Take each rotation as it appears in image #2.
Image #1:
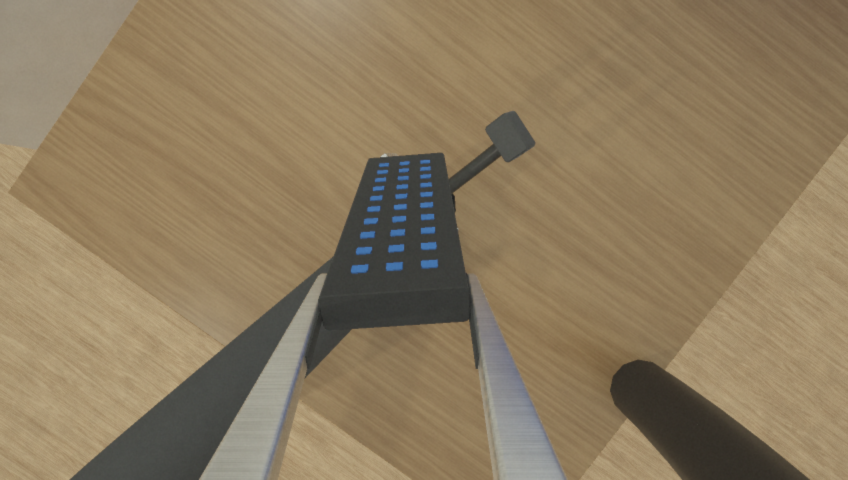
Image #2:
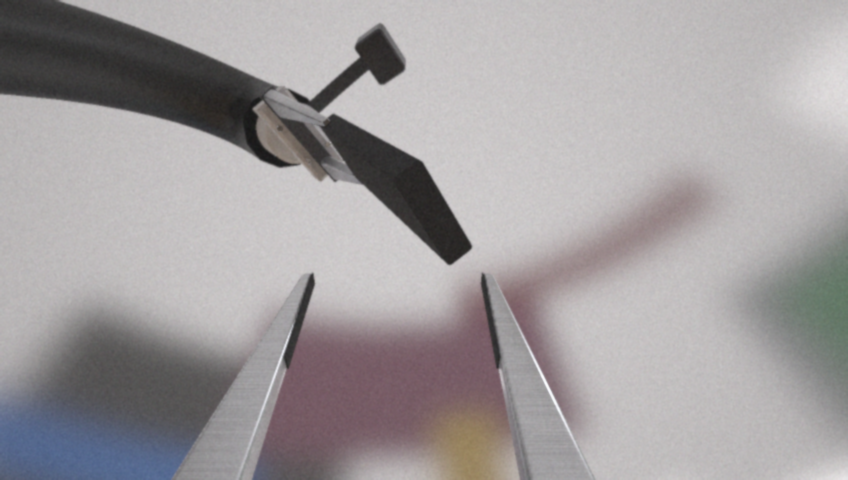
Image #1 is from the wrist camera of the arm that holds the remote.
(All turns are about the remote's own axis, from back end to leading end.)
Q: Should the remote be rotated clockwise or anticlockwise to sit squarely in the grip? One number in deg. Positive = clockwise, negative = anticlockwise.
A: -5

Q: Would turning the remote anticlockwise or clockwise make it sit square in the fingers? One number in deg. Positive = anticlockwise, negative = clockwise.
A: 5
